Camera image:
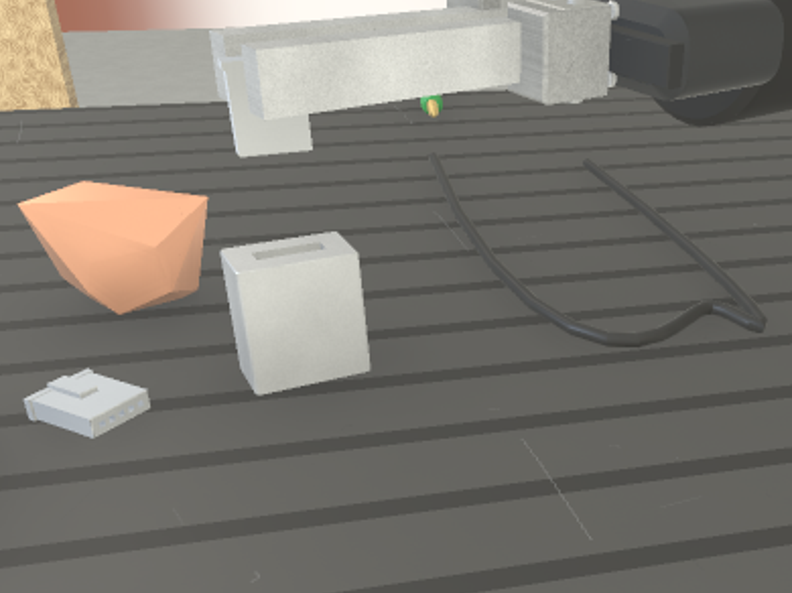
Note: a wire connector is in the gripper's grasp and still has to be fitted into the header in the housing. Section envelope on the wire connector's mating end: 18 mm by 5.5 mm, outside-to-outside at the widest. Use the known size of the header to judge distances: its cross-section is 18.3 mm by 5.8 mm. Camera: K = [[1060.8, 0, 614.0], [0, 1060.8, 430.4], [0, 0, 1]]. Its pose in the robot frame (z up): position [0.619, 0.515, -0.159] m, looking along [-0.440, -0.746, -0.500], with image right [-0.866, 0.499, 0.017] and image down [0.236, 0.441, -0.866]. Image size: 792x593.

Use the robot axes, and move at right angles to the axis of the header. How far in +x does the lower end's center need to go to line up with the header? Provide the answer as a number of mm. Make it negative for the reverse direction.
0
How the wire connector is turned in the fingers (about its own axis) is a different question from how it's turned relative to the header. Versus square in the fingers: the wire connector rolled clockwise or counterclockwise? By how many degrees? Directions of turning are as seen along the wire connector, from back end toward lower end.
clockwise, 16 degrees
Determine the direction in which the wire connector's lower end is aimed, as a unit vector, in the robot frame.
[0.00, 0.00, -1.00]
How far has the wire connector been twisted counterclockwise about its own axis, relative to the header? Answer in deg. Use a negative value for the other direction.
-5
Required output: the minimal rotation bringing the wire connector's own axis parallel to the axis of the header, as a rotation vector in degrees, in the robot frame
[0, 0, 0]
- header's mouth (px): [288, 250]
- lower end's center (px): [274, 151]
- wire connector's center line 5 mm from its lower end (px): [271, 131]
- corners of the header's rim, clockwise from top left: [251, 252], [319, 242], [326, 248], [256, 260]
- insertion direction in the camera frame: [-0.02, 0.87, 0.50]
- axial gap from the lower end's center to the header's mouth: 26 mm
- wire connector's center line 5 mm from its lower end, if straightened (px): [271, 131]
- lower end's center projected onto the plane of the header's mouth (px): [288, 250]
